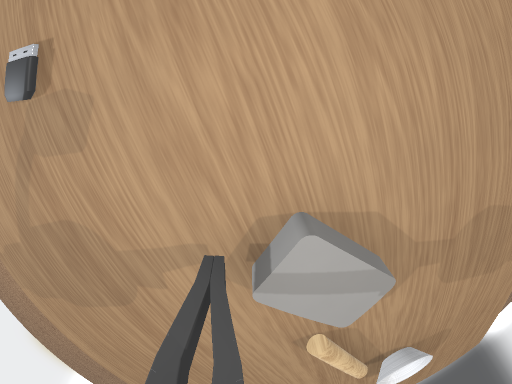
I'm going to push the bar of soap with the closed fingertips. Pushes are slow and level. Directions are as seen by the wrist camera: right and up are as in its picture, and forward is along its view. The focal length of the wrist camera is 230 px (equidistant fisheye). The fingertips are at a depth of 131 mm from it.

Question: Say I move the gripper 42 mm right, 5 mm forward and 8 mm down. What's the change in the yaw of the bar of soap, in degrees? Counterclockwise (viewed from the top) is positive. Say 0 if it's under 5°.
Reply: 0
